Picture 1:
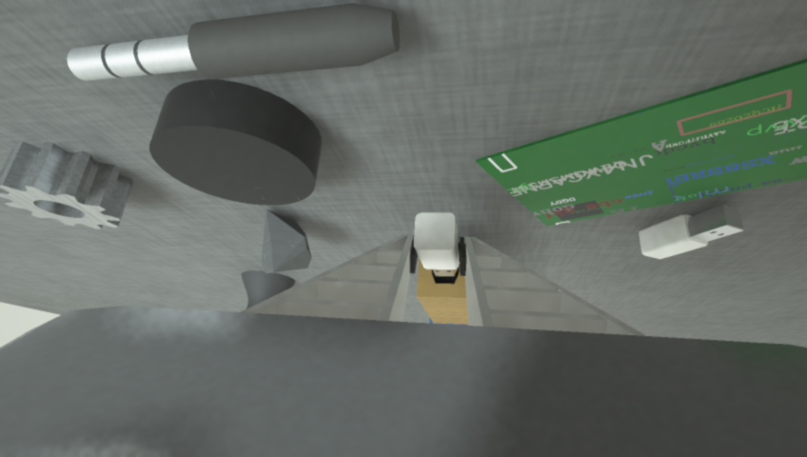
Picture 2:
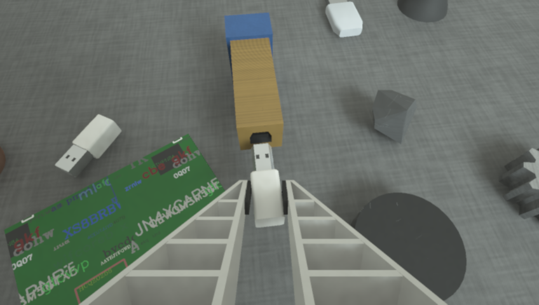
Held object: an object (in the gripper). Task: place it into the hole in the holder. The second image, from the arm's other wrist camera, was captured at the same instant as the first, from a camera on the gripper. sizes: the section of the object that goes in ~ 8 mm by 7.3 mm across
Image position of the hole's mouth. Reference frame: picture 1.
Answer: (445, 271)
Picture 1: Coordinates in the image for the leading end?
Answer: (445, 264)
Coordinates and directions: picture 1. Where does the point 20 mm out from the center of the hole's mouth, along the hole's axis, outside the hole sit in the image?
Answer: (438, 251)
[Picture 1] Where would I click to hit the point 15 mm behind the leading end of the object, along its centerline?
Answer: (440, 249)
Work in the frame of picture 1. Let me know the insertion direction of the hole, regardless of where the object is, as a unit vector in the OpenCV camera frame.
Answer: [0.18, 0.38, 0.91]
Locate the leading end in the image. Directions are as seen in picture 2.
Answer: (261, 148)
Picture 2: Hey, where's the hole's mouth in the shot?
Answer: (260, 137)
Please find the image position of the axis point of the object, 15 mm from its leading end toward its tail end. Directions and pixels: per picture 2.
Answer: (265, 183)
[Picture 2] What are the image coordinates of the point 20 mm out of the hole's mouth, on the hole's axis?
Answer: (266, 183)
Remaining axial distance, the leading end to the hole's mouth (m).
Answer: 0.0043 m
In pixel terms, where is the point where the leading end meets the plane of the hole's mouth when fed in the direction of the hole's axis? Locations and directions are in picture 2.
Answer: (259, 139)
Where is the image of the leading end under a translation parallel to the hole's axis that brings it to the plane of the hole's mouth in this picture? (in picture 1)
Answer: (446, 268)
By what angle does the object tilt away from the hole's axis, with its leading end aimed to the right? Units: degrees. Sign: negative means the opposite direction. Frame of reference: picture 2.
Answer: -0.1
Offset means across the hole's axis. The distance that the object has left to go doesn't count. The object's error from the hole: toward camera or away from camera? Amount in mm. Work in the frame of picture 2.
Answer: Away from camera, 0.9 mm.
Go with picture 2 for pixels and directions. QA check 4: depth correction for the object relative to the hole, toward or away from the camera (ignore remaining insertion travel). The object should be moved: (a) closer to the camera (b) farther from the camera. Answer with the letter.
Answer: a
